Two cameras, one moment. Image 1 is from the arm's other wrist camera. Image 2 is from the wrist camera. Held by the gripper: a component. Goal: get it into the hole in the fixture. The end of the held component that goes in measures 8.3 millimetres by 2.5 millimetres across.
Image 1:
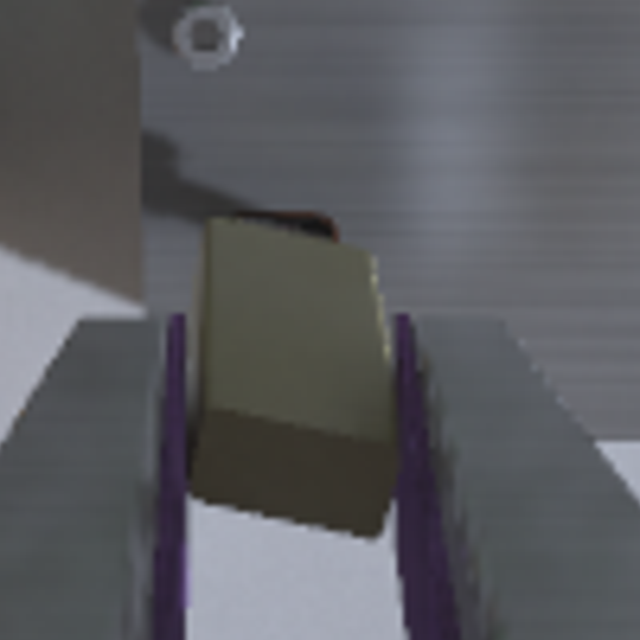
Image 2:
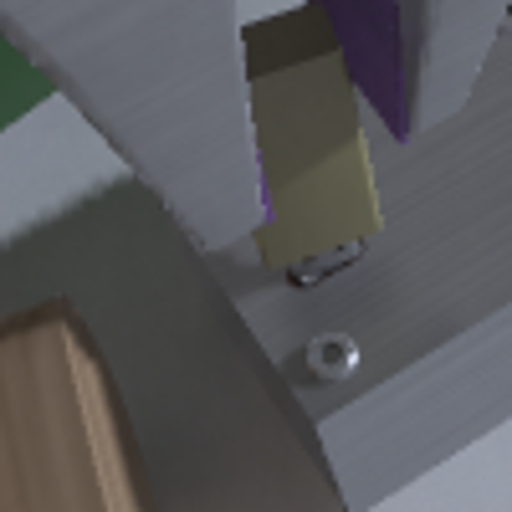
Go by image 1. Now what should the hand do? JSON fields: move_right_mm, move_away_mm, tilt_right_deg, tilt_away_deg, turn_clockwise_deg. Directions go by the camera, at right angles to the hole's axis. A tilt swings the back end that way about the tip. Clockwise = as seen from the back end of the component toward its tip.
{"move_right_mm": 0.0, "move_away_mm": 0.0, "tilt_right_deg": 0, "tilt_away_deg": -2, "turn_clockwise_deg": -12}
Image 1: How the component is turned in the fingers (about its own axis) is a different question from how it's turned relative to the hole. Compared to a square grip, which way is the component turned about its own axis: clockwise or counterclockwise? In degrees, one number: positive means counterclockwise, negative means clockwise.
-12
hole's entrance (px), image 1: [279, 236]
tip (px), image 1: [279, 237]
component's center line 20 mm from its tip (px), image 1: [286, 340]
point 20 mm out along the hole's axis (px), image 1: [283, 328]
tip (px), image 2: [325, 259]
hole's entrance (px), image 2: [325, 261]
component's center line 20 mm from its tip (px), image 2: [299, 163]
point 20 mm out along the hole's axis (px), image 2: [294, 160]
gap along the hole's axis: 0.3 mm
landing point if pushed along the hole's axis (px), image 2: [326, 260]
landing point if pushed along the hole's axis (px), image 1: [279, 236]
